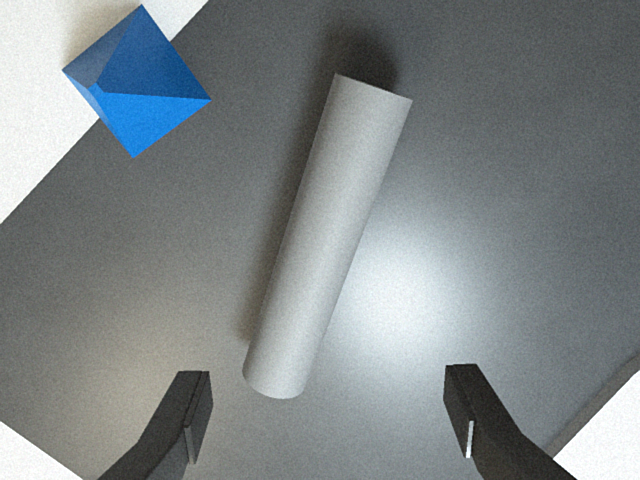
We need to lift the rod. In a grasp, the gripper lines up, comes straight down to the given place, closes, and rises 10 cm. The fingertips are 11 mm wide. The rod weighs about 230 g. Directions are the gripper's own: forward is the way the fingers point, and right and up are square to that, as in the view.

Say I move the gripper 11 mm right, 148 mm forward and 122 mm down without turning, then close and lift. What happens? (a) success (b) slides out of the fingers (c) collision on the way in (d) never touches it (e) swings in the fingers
d
